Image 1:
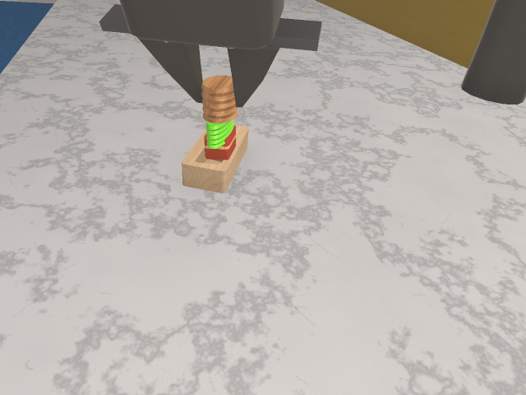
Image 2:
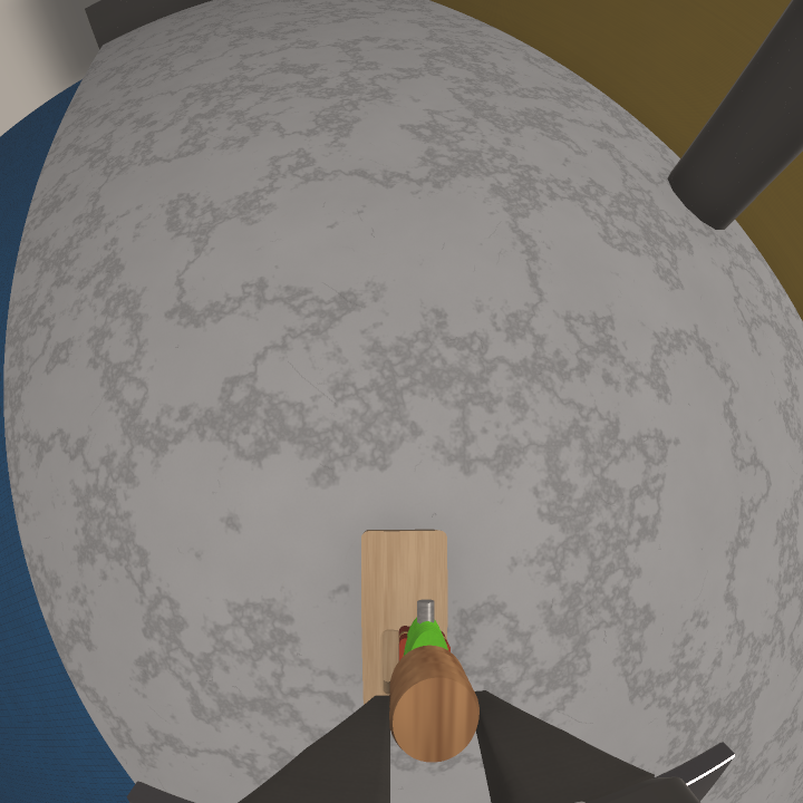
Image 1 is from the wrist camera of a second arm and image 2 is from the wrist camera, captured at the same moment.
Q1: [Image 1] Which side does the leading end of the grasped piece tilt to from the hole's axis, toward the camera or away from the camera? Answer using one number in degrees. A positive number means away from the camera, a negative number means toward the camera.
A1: -1

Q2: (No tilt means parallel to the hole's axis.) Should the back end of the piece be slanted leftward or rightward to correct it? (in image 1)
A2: It should be slanted rightward.

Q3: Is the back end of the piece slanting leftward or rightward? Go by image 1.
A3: It slants leftward.

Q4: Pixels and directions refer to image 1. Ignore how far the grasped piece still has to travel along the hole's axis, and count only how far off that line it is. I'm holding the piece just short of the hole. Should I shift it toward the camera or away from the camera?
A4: I should shift it toward the camera.

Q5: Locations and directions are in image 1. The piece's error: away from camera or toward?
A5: Away from the camera.
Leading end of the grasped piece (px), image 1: (221, 151)
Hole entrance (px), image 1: (212, 153)
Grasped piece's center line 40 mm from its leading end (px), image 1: (220, 96)
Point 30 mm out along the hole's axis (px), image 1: (213, 114)
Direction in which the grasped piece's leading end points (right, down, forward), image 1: [-0.05, 0.81, 0.58]
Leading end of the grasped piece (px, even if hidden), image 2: (421, 657)
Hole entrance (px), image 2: (406, 663)
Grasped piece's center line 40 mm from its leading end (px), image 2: (431, 705)
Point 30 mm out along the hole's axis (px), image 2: (414, 698)
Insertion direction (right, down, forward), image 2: [-0.08, 0.31, 0.95]
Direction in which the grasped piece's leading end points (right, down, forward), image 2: [-0.02, 0.31, 0.95]
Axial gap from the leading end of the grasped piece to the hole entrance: 0.001 m
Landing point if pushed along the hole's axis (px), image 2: (421, 656)
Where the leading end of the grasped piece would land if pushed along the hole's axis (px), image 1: (221, 153)

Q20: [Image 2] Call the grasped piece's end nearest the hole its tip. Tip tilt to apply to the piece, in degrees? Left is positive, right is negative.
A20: +3°

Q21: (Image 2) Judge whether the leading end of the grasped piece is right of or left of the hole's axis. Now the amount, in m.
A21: Right, 0.006 m

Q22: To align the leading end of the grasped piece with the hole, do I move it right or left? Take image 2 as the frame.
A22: Left
